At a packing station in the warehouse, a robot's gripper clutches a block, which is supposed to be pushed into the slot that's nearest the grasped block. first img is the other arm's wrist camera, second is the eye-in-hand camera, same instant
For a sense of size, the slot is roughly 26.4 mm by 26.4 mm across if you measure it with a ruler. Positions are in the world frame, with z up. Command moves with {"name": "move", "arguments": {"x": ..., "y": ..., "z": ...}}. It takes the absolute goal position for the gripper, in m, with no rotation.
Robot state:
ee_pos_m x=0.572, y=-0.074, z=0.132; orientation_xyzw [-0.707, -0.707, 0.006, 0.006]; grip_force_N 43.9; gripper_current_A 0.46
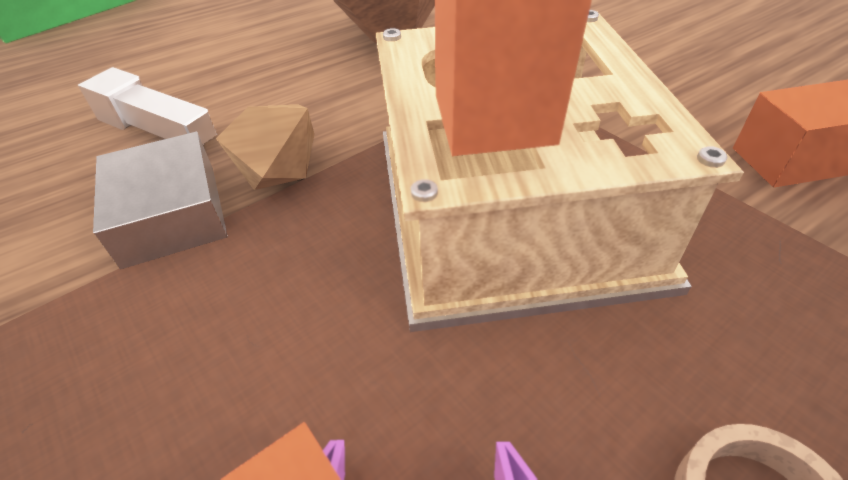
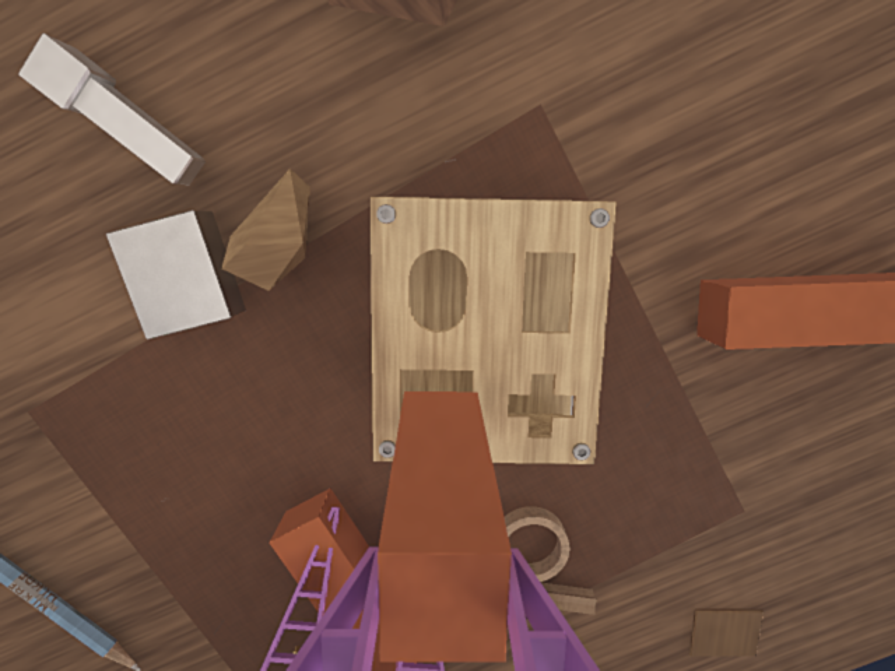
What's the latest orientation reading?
[-0.707, -0.707, 0.006, 0.006]
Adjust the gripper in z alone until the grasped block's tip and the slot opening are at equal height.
{"name": "move", "arguments": {"x": 0.572, "y": -0.074, "z": 0.122}}
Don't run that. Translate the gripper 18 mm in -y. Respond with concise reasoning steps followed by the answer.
Now at x=0.572, y=-0.074, z=0.132
Move by x=0.000, y=-0.018, z=0.000
x: 0.572 + 0.000 = 0.572
y: -0.074 - 0.018 = -0.092
z: 0.132 + 0.000 = 0.132
Answer: {"name": "move", "arguments": {"x": 0.572, "y": -0.092, "z": 0.132}}
